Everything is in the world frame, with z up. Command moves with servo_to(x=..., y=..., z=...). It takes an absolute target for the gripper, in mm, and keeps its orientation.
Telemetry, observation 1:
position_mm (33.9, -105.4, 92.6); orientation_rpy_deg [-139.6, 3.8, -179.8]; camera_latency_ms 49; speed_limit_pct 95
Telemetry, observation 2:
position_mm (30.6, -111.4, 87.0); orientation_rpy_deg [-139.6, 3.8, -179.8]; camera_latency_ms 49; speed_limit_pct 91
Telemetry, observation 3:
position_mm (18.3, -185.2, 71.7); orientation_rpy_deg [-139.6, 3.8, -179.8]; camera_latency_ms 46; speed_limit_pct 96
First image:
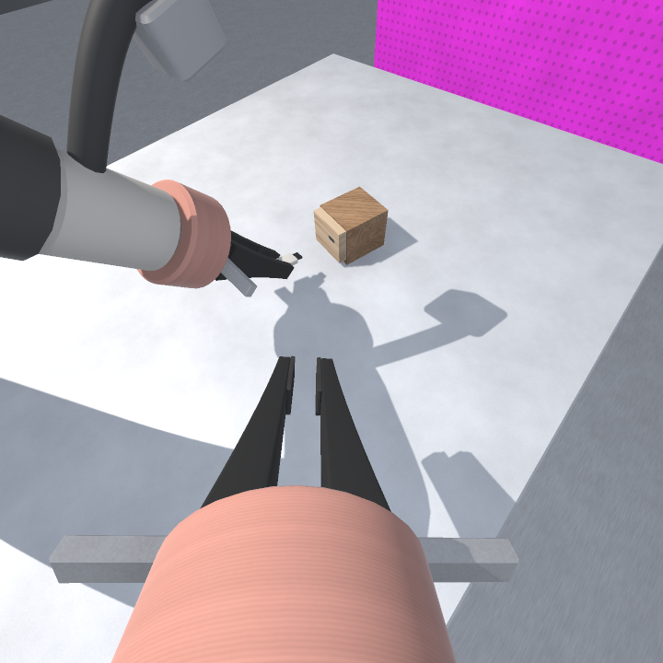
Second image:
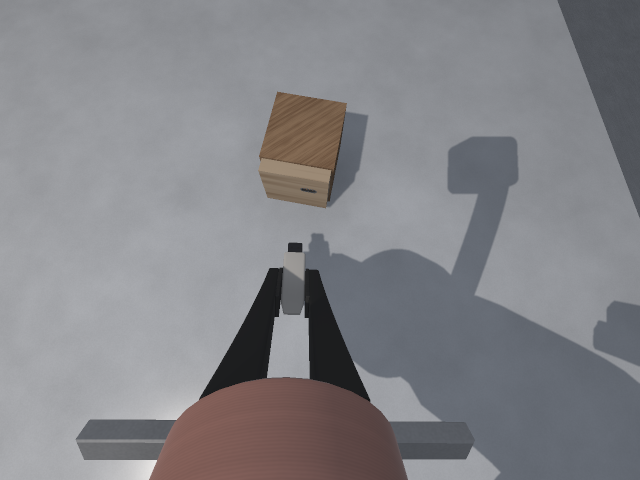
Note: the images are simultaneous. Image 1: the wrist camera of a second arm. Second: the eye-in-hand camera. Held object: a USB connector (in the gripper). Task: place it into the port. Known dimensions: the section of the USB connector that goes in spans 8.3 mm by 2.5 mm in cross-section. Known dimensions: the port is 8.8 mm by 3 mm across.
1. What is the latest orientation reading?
[-139.6, 3.8, -179.8]
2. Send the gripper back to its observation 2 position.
servo_to(x=30.6, y=-111.4, z=87.0)
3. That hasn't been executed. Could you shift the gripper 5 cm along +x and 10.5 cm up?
servo_to(x=68.3, y=-185.2, z=176.7)
